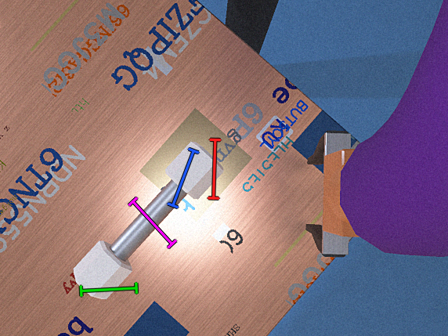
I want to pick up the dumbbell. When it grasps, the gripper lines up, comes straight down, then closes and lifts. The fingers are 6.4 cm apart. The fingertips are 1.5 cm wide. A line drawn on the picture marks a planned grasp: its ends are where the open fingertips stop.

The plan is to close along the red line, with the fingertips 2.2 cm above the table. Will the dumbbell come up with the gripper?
No.
